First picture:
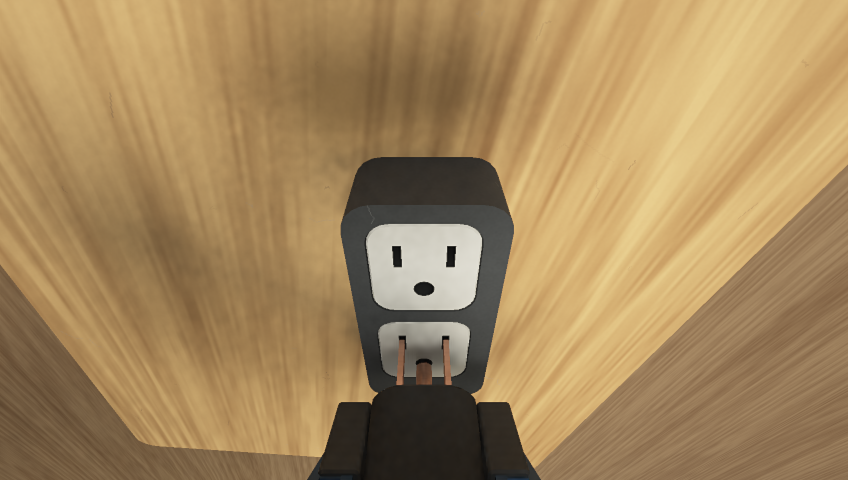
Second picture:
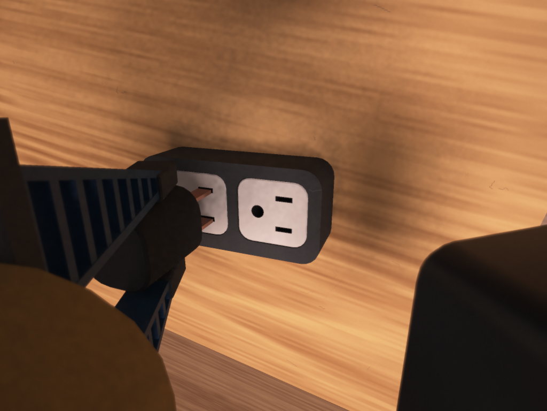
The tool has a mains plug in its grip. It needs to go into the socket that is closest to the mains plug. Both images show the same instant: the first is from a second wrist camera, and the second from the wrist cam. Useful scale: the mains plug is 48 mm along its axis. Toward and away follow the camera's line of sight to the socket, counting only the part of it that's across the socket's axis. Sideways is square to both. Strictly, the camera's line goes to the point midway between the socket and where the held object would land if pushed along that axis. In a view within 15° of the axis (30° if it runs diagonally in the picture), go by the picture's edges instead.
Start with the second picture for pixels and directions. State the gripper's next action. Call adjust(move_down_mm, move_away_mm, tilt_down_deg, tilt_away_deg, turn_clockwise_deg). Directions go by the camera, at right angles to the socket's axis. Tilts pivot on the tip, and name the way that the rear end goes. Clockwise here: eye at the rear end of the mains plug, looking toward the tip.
adjust(-0.1, 0.2, 0, 0, 0)
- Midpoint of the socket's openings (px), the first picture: (424, 352)
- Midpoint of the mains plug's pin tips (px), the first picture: (423, 354)
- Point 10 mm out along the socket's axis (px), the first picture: (424, 383)
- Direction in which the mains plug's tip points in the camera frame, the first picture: [0.00, -0.64, 0.77]
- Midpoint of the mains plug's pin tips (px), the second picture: (195, 203)
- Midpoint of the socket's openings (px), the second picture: (195, 202)
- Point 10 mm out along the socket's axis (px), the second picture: (182, 210)
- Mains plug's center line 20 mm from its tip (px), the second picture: (166, 220)
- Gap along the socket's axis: 0.001 m
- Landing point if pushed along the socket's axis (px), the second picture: (196, 202)
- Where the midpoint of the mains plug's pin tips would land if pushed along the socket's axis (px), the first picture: (423, 351)

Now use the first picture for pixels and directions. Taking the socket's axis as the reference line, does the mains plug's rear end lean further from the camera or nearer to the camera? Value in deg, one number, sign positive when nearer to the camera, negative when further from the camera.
0
